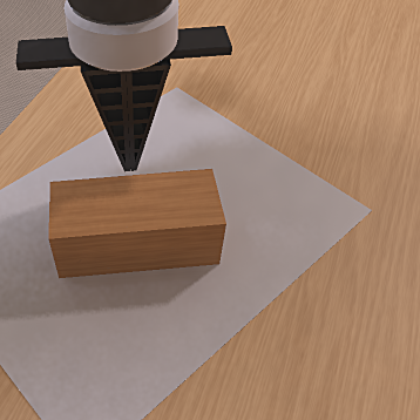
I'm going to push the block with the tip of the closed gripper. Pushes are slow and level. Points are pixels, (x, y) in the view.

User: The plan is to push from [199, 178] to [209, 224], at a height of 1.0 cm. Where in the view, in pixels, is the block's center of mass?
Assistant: [135, 223]

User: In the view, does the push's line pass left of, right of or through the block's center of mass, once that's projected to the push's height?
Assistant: Right of it

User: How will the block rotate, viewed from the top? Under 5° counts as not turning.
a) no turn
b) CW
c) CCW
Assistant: b
